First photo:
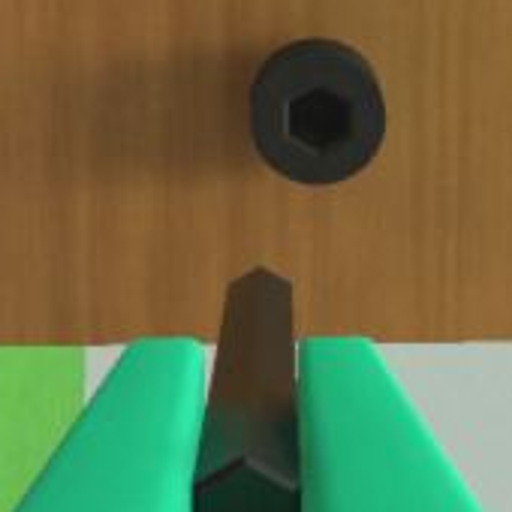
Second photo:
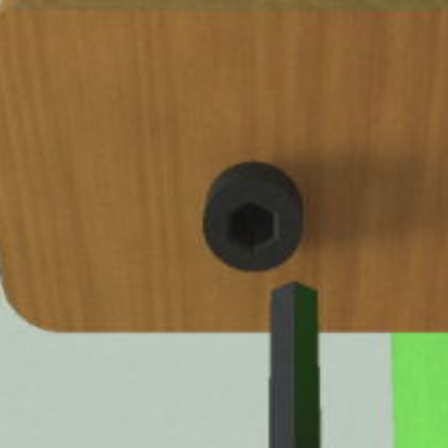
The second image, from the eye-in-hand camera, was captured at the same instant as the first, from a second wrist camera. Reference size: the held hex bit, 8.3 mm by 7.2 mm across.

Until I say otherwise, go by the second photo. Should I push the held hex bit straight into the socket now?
No. Swing the held hex bit's tail end 14 degrees nearer to the camera, pivoting on its leading end. Move the held hex bit 7.5 mm to the left and 8.1 mm further from the camera. Then slide it straight in.
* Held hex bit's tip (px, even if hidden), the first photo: [260, 301]
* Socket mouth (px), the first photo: [317, 120]
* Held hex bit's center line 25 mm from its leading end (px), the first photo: [257, 347]
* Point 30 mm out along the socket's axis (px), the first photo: [325, 196]
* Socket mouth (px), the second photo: [252, 226]
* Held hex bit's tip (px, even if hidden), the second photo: [294, 298]
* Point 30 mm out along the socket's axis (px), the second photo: [247, 302]
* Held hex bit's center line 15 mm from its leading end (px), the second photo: [294, 367]
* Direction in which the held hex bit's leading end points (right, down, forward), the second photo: [-0.01, -0.76, 0.65]
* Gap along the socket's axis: 43.1 mm
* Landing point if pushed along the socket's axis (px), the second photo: [294, 188]
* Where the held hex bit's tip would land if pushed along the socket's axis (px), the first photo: [261, 174]
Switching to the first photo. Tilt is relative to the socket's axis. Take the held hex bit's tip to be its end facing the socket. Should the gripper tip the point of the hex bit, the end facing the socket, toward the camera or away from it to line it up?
Toward the camera
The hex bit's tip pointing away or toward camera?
away
